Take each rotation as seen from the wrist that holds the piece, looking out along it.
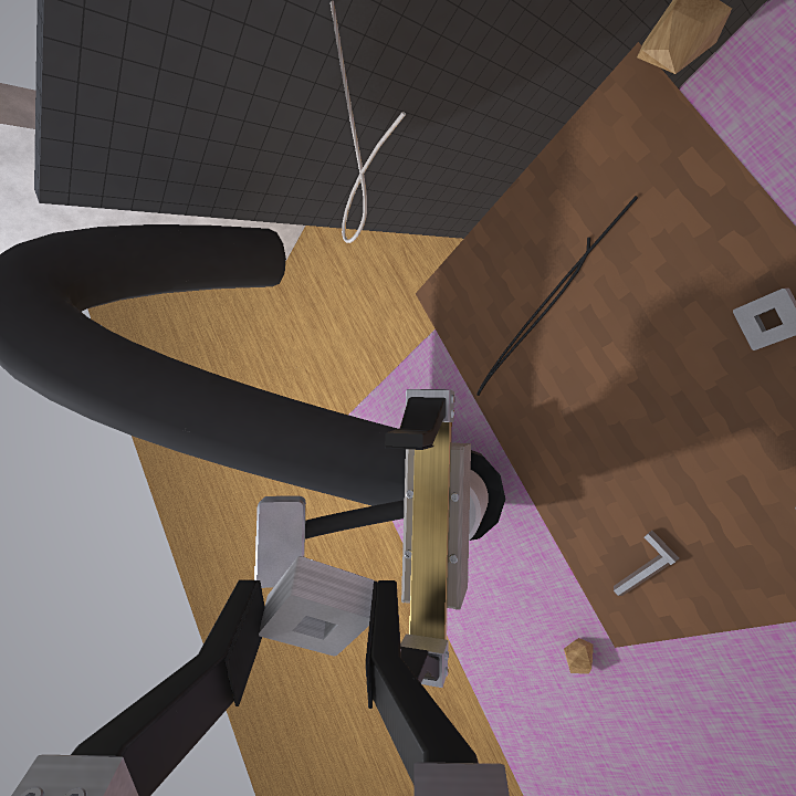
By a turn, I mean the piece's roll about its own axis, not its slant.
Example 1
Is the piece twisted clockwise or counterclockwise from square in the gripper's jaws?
Clockwise
